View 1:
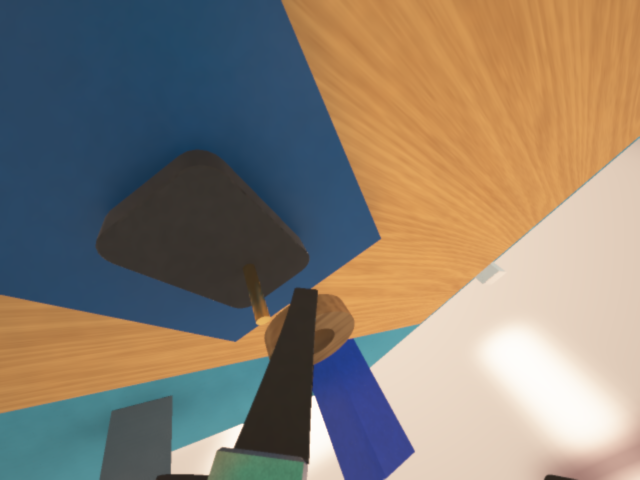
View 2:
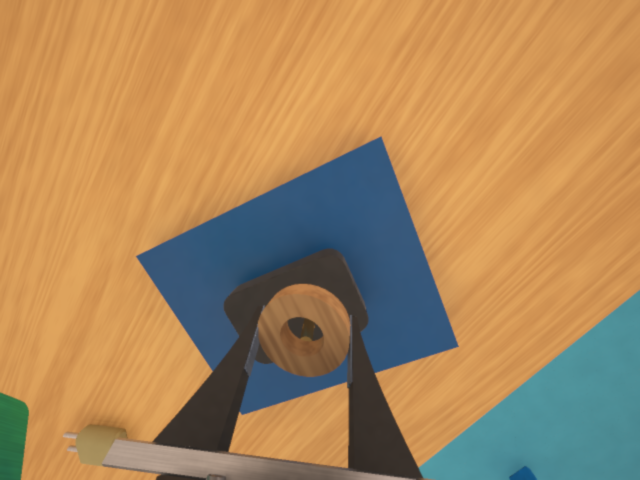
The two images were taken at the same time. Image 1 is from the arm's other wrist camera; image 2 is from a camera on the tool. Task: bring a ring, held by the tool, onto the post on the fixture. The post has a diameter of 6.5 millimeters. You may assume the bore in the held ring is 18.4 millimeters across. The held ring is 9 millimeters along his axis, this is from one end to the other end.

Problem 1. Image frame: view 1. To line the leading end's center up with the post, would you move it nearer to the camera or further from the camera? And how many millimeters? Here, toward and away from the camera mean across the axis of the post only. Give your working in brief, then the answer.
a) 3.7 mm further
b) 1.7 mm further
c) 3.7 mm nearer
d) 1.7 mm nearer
View 1: leading end at (306, 324), post at (263, 320)
View 2: leading end at (307, 323), post at (305, 342)
Let g be the gap along the axis, d the offset away from view 1's camera, and s the offset to the right in view 1
s ≈ 17.2 mm
In view 1 it looks 8.1 mm out along the axis: 0.88 g + 0.47 d - 0.04 s = 8.1
In view 2 it looks -0.9 mm across the axis (right is positive): 0.99 d - 0.15 s = -0.9
Solving: g = 9.1 mm, d = 1.7 mm
=> d

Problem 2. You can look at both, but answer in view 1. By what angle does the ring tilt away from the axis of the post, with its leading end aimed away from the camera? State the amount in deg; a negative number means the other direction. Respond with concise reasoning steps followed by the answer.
If it were straight, the ring would be seen about 67° from end-on
It's seen about 60° from end-on
Its rear end leans 67 - 60 = 7° nearer to the camera, so its leading end points further from the camera
=> +7
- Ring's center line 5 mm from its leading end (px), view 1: (311, 333)
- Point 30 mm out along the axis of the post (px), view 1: (283, 393)
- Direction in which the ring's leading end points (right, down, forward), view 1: [-0.41, -0.55, 0.72]
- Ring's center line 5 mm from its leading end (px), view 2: (304, 330)
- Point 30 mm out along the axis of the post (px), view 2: (296, 397)
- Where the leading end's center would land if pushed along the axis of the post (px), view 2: (309, 311)
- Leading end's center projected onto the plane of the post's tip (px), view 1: (299, 307)
